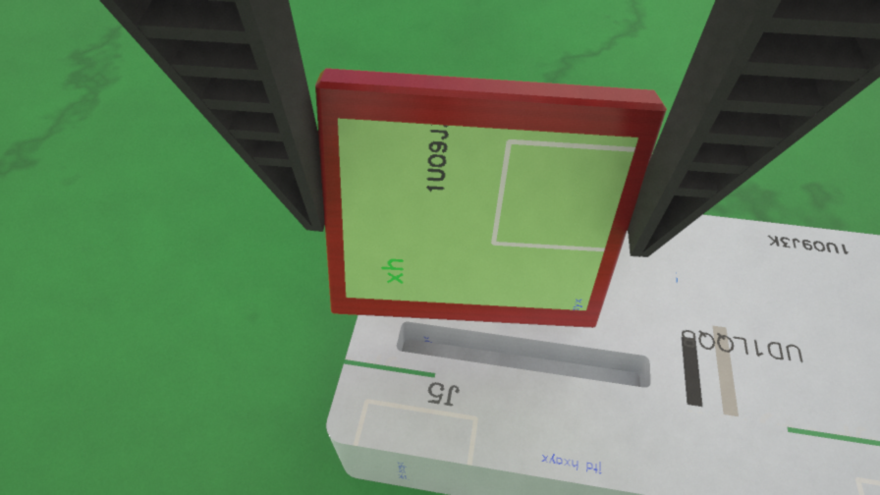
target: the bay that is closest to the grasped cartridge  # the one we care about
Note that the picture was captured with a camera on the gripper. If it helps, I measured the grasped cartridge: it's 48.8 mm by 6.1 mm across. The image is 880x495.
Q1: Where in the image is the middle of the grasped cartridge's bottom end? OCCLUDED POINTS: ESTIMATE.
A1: (463, 311)
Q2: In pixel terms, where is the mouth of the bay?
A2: (521, 353)
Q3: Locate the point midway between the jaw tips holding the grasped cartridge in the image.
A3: (475, 224)
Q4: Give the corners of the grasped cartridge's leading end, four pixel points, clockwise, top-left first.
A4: (338, 296), (587, 310), (591, 327), (334, 313)
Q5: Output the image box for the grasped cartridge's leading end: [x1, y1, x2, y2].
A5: [334, 296, 591, 327]
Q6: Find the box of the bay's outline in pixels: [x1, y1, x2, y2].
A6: [395, 320, 651, 388]
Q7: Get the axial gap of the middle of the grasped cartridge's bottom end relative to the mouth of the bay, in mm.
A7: 10.5 mm
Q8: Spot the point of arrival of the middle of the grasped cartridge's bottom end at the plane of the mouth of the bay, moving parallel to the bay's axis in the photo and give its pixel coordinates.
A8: (462, 339)
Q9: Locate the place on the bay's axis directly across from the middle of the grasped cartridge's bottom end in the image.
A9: (527, 326)
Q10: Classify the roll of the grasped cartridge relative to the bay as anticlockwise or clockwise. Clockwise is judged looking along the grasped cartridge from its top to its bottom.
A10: anticlockwise
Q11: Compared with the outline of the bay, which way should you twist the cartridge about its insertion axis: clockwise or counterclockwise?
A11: Twist it clockwise.
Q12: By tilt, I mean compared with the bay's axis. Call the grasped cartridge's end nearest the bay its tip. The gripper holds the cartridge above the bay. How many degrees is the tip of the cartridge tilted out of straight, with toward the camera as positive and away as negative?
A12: +15°
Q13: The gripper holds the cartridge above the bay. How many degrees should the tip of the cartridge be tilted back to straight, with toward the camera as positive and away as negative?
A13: -15°
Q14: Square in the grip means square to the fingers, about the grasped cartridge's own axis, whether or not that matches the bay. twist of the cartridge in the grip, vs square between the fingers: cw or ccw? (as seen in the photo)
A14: ccw
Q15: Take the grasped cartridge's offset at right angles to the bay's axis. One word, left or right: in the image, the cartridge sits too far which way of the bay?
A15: left
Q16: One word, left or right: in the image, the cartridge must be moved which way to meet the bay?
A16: right
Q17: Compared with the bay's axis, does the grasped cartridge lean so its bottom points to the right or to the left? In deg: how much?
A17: left, 2°
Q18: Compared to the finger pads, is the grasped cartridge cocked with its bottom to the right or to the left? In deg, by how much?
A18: left, 2°
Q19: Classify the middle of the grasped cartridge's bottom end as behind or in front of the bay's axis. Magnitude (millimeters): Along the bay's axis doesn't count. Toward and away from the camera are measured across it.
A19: behind, 1.4 mm
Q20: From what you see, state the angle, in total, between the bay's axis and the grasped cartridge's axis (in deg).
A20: 15°
